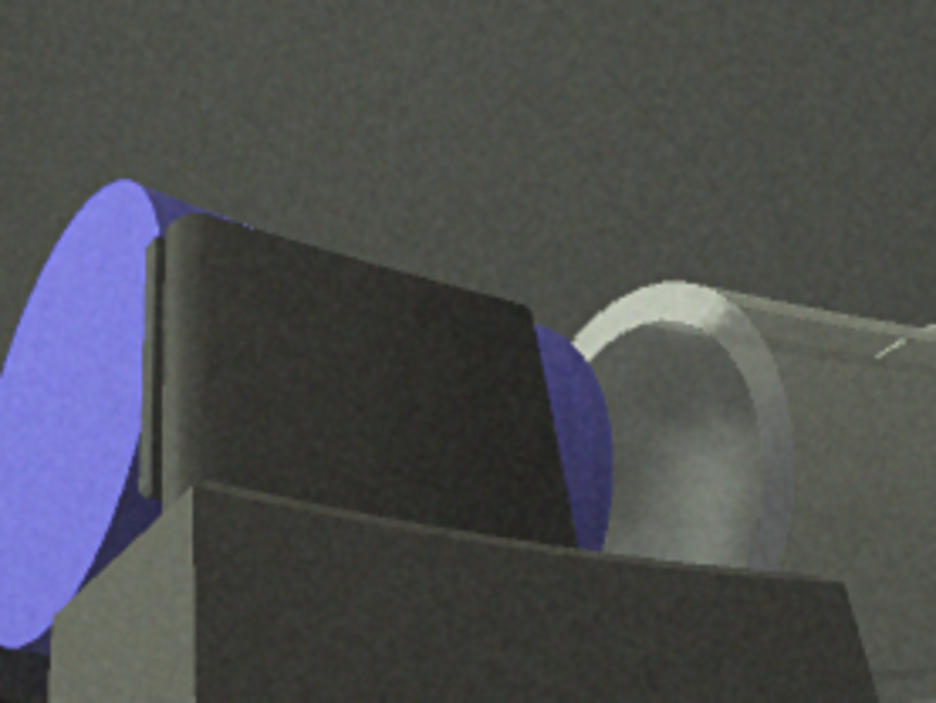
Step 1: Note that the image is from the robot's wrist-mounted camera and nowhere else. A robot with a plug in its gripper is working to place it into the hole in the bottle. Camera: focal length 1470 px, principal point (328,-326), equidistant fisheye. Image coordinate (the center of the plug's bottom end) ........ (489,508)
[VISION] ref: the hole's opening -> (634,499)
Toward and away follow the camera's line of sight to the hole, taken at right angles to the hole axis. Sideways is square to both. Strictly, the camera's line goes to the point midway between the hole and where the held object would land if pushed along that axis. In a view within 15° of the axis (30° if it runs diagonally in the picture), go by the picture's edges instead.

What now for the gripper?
Move the plug 2.0 mm up in the image and 5.0 mm away from the camera. Then slide it straight in.
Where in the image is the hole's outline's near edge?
(760,510)
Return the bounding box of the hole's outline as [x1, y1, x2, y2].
[526, 320, 763, 681]
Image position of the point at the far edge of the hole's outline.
(530,488)
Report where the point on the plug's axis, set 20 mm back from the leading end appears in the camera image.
(220,453)
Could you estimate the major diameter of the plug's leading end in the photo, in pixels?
374
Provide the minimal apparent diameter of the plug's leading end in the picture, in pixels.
215
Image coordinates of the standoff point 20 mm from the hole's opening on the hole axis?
(404,466)
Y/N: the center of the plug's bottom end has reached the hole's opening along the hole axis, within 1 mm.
No
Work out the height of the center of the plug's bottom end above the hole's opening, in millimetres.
15.7
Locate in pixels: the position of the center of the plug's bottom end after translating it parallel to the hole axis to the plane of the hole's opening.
(671,529)
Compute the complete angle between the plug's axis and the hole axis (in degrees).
2
